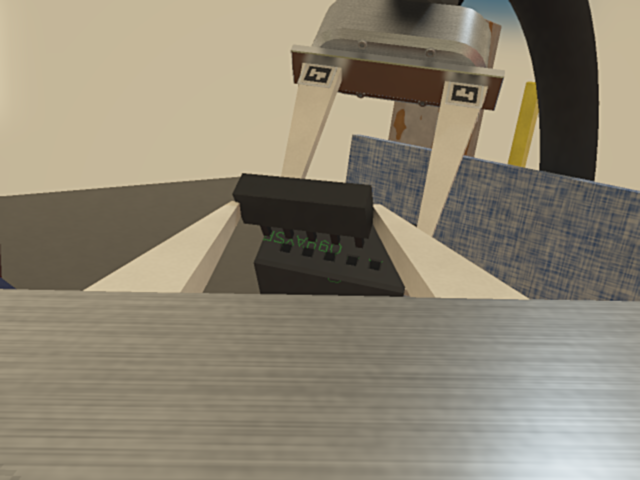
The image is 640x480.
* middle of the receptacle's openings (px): (329, 255)
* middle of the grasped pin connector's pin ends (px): (312, 238)
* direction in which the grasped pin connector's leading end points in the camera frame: [0.15, 0.61, 0.78]
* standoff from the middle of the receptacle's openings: 1.2 cm
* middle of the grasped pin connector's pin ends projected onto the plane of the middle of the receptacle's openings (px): (314, 260)
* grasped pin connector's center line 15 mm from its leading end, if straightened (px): (310, 209)
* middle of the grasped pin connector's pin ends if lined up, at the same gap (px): (329, 234)

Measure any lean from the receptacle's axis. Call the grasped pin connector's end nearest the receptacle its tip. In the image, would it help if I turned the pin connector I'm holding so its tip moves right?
No

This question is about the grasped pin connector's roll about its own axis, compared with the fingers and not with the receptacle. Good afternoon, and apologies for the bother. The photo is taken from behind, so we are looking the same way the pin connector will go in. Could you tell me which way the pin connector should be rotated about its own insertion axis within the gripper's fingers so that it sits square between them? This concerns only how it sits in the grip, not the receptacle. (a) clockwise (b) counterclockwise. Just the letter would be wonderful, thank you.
b

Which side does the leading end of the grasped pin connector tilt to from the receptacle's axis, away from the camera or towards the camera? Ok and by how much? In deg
1.0° towards

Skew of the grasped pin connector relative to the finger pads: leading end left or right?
right

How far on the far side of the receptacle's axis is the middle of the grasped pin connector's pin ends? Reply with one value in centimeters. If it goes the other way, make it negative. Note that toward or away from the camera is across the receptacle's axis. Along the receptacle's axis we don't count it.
-0.2
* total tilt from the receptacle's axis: 6.7°
